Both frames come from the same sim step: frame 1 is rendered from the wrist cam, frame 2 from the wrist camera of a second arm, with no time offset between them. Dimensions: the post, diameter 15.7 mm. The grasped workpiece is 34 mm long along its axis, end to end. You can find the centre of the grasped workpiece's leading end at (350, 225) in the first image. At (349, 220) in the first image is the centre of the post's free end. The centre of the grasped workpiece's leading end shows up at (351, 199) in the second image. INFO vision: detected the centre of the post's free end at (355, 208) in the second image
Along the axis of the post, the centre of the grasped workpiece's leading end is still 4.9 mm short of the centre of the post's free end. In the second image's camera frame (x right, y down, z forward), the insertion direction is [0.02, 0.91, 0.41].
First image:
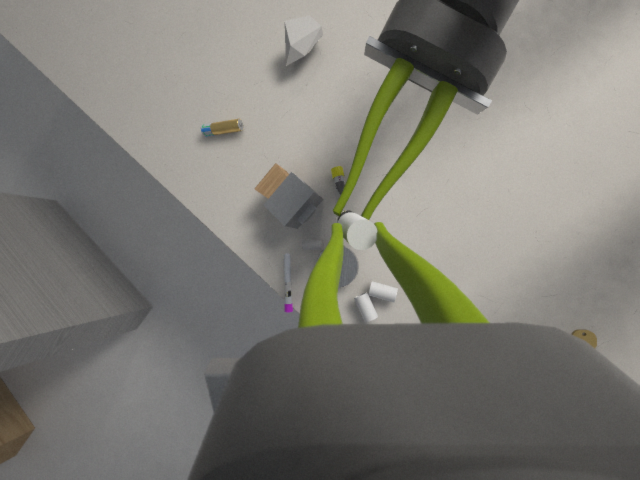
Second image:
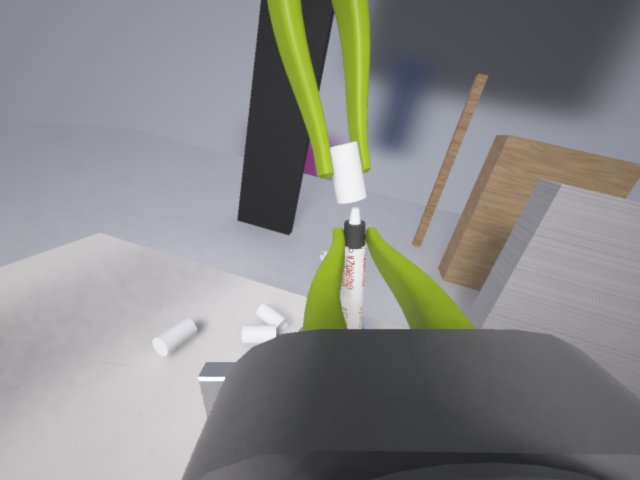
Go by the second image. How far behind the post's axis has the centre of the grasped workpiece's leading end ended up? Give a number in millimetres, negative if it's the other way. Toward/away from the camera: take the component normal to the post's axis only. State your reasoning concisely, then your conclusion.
Leading end at (351, 199), post at (355, 208)
Gap along the axis ≈ 4.9 mm
Pushed straight on, it lands at (351, 206)
Its miss has a component of 1.5 px away from the viewer
Scale that way ≈ 0.47 px/mm
Offset = 1.5 / 0.47 = 3.2 mm
Answer: 3.2
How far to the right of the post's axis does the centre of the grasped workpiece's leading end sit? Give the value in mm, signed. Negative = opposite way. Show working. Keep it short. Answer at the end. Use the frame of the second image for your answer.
Leading end at (351, 199), post at (355, 208)
Gap along the axis ≈ 4.9 mm
Pushed straight on, it lands at (351, 206)
Its miss has a component of 3.8 px to the left
Scale that way ≈ 1.54 px/mm
Offset = 3.8 / 1.54 = 2.5 mm
Answer: -2.5
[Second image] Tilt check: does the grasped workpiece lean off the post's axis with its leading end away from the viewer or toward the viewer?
toward
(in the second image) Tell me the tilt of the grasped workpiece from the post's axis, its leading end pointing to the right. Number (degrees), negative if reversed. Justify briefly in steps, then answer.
Leading end at (351, 199)
30 mm back along its center line: (342, 152)
If it were straight, that would be at (353, 151)
The difference has a component of 10.5 px to the left
At about 1.64 px/mm, that's 10.5 / 1.64 = 6.4 mm
Its tail end leans asin(6.4 / 30) = 12° that way, so its leading end points to the right
Answer: 12
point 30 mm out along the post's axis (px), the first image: (352, 219)
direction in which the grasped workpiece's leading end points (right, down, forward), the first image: [-0.11, -0.22, 0.97]
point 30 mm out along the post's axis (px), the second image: (357, 160)
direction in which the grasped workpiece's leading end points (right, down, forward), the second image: [0.22, 0.92, 0.33]
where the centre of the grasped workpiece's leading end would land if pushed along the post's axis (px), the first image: (349, 225)
